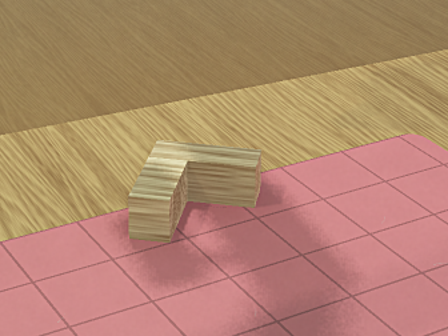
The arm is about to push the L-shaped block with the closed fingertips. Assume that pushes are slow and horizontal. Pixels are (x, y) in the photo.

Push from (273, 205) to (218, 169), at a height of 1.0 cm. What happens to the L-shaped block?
It slides, and turns counterclockwise by about 45° (seen from above).
